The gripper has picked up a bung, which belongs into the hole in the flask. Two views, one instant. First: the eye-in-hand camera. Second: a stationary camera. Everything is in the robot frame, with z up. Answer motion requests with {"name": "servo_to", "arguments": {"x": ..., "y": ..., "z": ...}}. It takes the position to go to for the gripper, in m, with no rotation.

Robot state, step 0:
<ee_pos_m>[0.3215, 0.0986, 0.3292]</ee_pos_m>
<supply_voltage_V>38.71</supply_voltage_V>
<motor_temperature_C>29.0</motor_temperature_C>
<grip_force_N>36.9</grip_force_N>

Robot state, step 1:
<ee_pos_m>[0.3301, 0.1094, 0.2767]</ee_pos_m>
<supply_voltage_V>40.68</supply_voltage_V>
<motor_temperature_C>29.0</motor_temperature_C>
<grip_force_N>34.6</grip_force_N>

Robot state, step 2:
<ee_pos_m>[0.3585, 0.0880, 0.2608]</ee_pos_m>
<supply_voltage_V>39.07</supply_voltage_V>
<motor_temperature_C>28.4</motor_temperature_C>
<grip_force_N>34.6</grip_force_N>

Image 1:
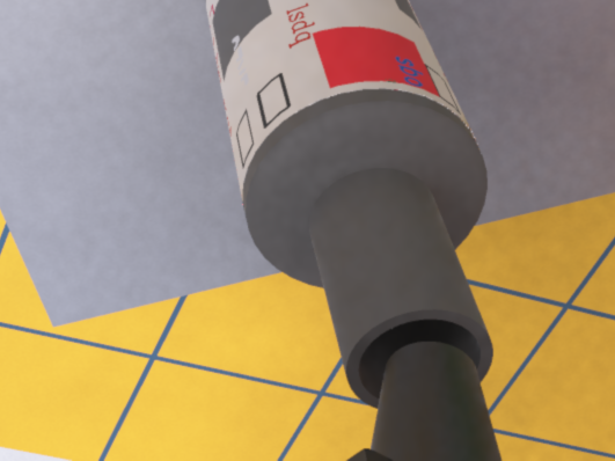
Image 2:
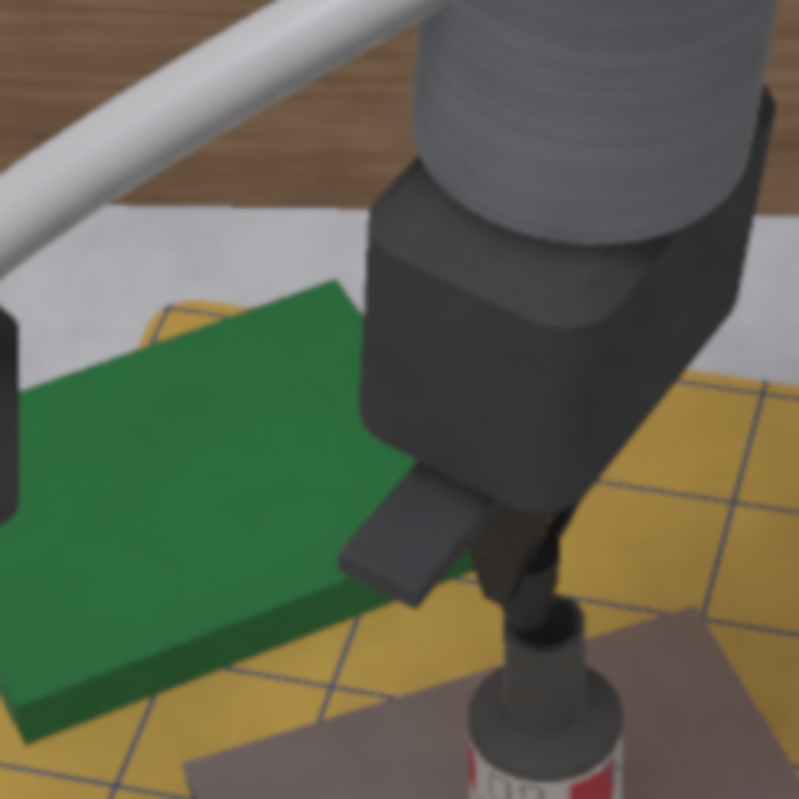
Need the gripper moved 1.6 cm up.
{"name": "servo_to", "arguments": {"x": 0.3585, "y": 0.0880, "z": 0.2768}}
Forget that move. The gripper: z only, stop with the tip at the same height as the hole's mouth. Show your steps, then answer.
Now at [0.3585, 0.0880, 0.2608]
Move by [0.0000, 0.0000, -0.0054]
x: 0.3585 + 0.0000 = 0.3585
y: 0.0880 + 0.0000 = 0.0880
z: 0.2608 - 0.0054 = 0.2554
Answer: {"name": "servo_to", "arguments": {"x": 0.3585, "y": 0.0880, "z": 0.2554}}
